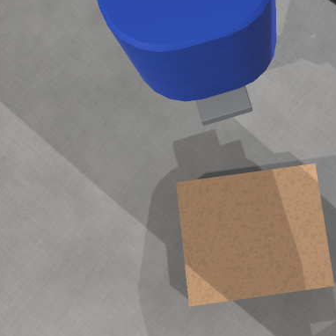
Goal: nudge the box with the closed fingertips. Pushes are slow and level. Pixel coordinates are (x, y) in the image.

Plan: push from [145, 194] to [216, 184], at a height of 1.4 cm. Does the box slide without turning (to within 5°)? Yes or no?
No
